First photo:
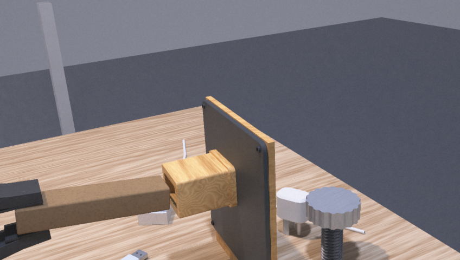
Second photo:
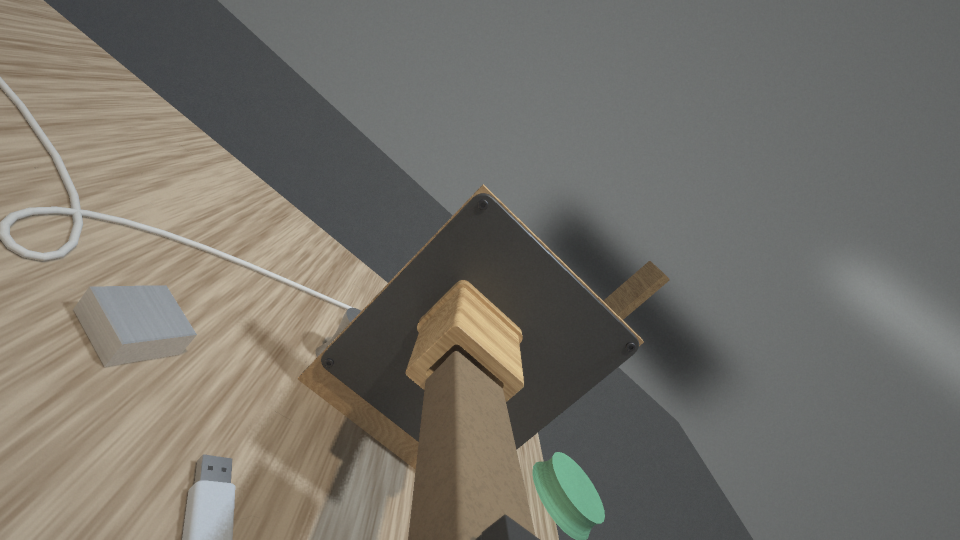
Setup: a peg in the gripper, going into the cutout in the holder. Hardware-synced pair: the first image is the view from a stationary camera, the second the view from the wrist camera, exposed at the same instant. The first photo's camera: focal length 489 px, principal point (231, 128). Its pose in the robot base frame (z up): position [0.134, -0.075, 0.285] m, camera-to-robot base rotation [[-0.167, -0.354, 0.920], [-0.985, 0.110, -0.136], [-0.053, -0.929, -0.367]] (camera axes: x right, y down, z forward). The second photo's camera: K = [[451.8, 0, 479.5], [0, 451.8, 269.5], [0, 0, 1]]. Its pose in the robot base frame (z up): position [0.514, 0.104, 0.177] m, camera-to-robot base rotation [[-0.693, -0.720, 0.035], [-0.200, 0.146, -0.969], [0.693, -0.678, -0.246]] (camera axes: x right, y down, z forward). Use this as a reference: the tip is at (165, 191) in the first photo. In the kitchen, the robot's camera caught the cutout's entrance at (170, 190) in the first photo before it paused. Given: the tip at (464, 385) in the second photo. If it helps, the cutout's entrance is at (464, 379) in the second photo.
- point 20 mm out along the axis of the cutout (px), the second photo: (461, 407)
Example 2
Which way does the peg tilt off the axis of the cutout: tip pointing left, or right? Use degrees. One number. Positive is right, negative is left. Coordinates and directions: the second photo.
-4.6
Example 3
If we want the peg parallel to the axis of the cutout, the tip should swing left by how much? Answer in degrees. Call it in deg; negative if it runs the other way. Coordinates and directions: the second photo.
-4.6
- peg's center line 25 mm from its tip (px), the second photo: (466, 419)
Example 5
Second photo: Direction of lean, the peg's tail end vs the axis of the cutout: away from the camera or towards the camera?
towards
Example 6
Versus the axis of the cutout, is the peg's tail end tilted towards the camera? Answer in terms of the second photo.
yes
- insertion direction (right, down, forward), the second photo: [0.03, -0.32, 0.95]
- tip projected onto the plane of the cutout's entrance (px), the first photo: (170, 190)
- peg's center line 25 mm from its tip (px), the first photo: (134, 196)
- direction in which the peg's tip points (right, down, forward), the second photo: [-0.06, -0.25, 0.97]
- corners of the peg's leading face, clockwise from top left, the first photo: (160, 175), (170, 188), (169, 209), (160, 195)
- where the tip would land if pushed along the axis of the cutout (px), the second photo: (465, 379)
